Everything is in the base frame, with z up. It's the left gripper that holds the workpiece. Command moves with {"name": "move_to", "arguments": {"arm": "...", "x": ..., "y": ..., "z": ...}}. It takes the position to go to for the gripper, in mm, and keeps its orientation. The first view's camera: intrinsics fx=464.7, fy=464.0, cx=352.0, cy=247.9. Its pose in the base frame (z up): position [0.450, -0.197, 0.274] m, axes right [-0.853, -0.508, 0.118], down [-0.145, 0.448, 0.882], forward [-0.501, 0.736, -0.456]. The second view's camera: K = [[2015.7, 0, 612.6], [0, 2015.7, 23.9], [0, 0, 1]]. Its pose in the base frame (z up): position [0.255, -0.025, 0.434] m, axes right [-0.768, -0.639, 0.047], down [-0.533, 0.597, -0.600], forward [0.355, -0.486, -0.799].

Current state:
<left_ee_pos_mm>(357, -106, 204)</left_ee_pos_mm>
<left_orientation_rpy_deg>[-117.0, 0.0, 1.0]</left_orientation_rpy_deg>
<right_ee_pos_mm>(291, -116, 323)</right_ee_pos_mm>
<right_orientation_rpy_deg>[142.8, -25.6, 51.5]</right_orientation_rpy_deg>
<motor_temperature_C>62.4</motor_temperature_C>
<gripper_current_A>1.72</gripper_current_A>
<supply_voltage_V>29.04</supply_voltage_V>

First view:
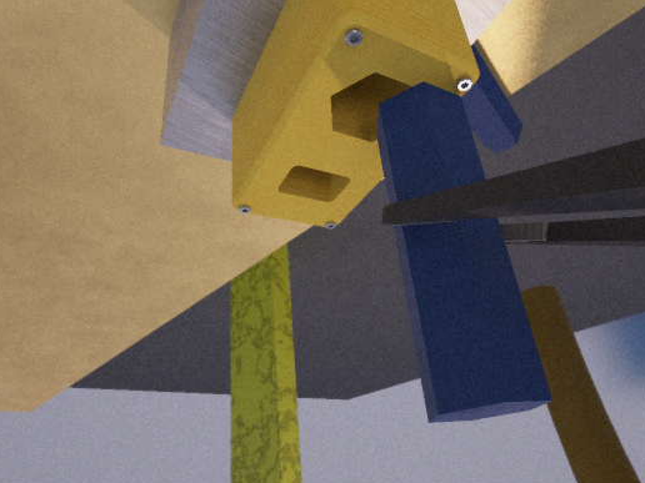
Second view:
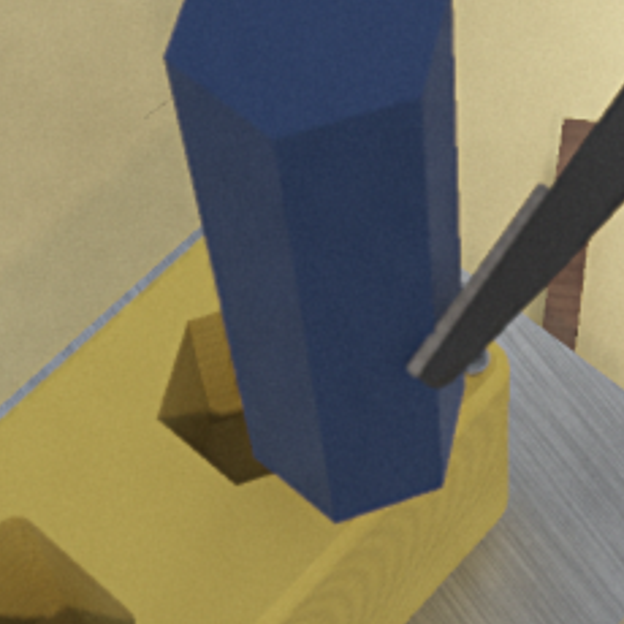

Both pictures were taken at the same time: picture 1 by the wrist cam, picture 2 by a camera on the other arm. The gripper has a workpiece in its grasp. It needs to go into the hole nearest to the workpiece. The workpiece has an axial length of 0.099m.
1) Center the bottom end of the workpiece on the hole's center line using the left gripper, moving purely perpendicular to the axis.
{"name": "move_to", "arguments": {"arm": "left", "x": 372, "y": -101, "z": 204}}
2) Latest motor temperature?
62.4 C
